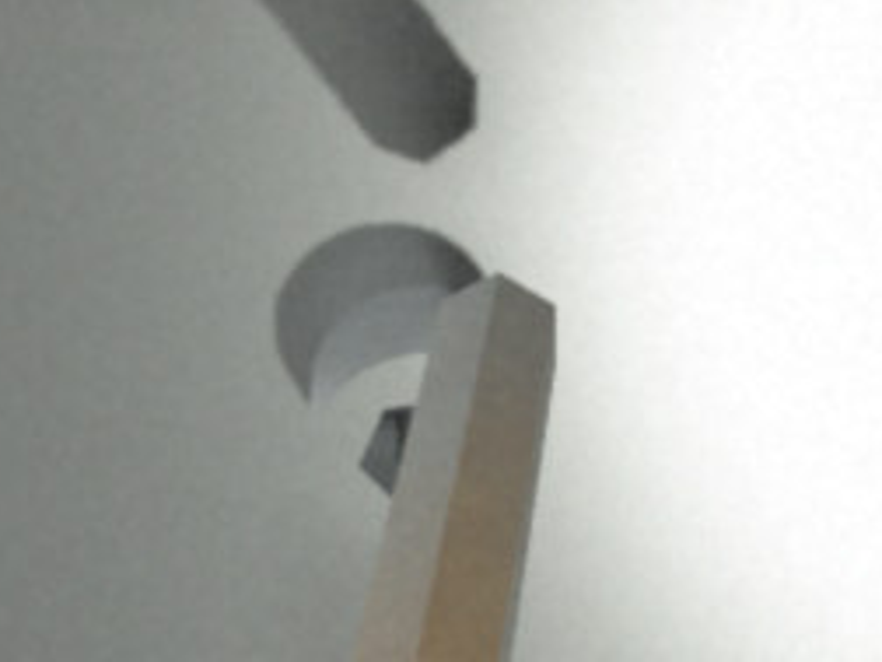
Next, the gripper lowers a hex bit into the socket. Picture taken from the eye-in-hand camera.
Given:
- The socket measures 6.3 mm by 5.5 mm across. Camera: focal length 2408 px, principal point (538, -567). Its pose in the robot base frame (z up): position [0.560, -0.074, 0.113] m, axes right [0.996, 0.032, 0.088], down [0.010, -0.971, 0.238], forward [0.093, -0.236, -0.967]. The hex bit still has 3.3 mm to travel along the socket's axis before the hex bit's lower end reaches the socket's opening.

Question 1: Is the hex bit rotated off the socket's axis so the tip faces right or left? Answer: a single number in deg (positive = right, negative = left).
9.8
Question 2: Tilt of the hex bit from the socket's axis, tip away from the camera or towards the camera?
away
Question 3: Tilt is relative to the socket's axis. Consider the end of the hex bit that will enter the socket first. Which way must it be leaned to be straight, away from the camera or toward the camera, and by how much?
Toward the camera, 5.6°
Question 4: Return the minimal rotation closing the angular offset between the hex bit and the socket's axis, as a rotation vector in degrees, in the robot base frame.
[4, 10, 0]
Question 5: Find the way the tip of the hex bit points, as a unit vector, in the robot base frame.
[0.18, -0.08, -0.98]
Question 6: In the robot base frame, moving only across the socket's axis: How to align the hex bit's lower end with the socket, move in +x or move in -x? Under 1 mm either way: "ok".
-x
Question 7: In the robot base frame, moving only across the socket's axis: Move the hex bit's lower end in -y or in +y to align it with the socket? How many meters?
-y, 0.0088 m
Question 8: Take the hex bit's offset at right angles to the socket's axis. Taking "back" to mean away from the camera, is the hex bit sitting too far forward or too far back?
too far forward
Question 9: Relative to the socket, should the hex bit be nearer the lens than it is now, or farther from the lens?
Farther
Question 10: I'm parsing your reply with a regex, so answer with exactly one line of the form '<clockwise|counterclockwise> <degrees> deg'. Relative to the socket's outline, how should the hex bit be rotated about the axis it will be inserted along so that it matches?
clockwise 22.8 deg
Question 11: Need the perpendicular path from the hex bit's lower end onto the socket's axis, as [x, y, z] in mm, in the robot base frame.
[-3.0, -8.8, 0.0]
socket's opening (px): (425, 454)
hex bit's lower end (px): (500, 328)
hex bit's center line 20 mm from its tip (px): (442, 612)
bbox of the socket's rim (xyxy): [361, 399, 488, 508]
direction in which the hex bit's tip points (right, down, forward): [0.09, -0.16, 0.98]
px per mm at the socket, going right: 21.3
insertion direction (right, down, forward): [-0.09, -0.24, 0.97]
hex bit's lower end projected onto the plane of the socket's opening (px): (494, 286)
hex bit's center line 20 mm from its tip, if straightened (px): (539, 652)
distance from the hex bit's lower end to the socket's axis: 0.0093 m
